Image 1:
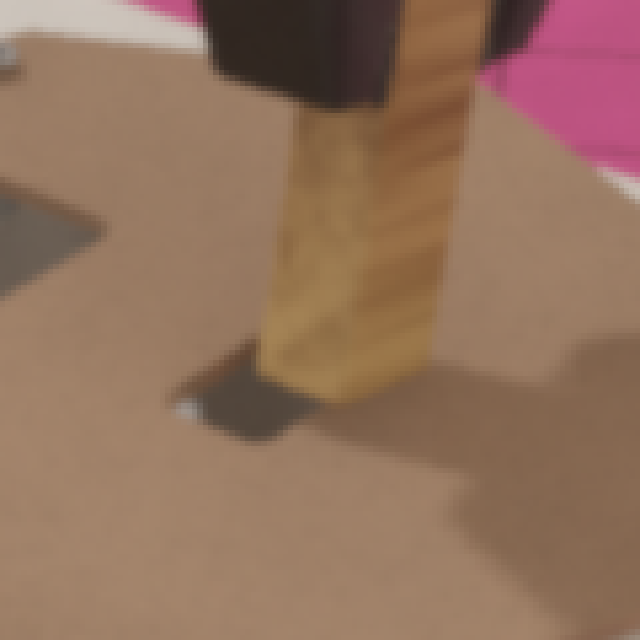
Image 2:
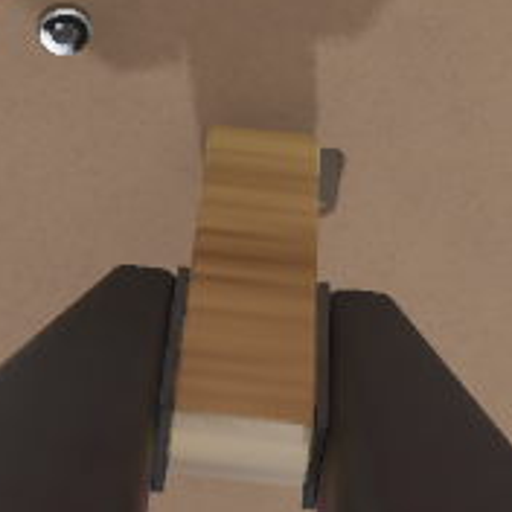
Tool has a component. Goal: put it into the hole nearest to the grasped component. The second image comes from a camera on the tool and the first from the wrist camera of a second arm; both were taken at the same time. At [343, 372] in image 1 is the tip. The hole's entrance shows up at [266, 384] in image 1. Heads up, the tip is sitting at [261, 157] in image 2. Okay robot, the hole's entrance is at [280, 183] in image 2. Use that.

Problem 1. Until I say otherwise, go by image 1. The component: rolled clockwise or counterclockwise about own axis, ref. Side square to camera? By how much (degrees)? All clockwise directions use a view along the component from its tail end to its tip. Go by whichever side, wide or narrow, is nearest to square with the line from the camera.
clockwise, 30°

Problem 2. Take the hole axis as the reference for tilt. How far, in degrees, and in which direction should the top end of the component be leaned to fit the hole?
7° to the left

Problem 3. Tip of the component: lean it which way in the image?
Right

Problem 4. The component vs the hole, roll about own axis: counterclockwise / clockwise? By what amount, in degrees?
counterclockwise, 3°

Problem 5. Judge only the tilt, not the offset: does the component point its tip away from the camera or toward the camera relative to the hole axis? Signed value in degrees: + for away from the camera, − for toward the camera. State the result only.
-10

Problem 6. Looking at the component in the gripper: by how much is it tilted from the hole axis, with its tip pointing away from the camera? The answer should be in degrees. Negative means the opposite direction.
-10
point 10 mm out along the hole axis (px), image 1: [267, 275]
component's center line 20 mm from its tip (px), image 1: [380, 130]
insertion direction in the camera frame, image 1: [0.03, 0.82, 0.57]
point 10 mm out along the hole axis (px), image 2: [295, 239]
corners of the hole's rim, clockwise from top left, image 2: [226, 148], [347, 150], [332, 216], [214, 216]
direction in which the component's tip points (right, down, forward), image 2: [0.07, -0.48, 0.87]
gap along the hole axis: 1.5 mm
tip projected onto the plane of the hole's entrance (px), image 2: [259, 149]
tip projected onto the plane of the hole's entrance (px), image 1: [342, 388]
